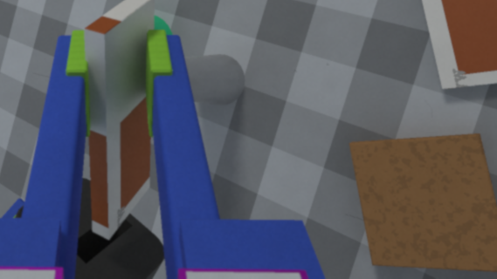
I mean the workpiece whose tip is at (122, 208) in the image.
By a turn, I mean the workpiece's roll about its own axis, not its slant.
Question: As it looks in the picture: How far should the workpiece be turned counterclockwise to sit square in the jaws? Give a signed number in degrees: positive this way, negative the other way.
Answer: 32

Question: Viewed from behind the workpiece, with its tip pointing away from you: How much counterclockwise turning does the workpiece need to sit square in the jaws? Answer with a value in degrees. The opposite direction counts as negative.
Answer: 32
